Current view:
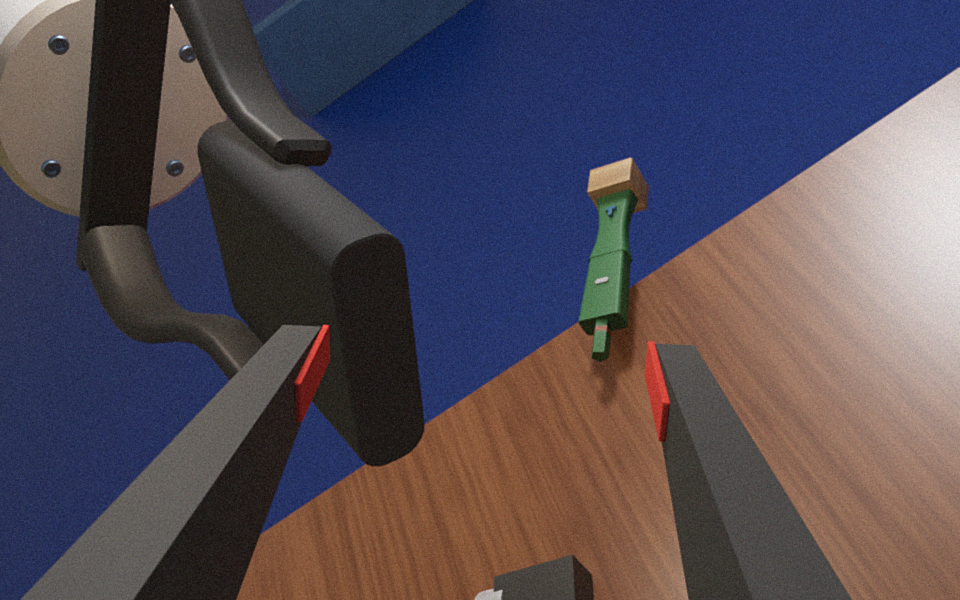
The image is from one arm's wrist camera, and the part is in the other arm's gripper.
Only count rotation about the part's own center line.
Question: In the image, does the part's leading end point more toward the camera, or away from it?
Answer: Toward
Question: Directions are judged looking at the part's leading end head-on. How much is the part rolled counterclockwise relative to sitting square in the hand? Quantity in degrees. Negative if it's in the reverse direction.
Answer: +18
